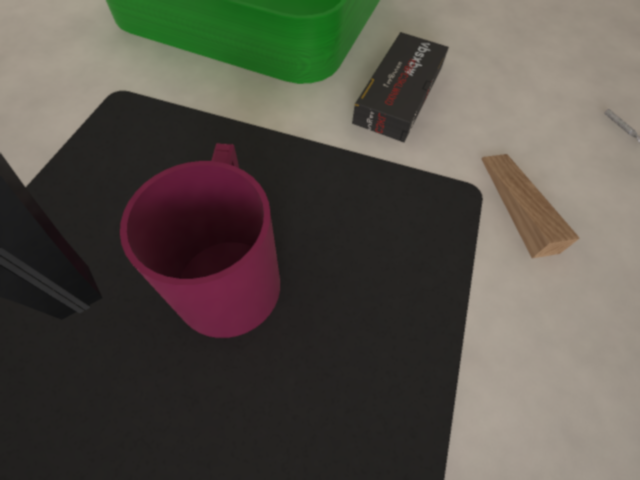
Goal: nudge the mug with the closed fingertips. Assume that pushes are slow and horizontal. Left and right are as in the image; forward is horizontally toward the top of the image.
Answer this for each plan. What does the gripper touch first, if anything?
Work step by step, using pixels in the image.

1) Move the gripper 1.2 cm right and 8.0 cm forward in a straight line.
Path of the gripper's tip: (78, 294) to (168, 114)
Height above the table: 16.7 cm to 16.7 cm
Nothing is in the way.
Answer: Nothing
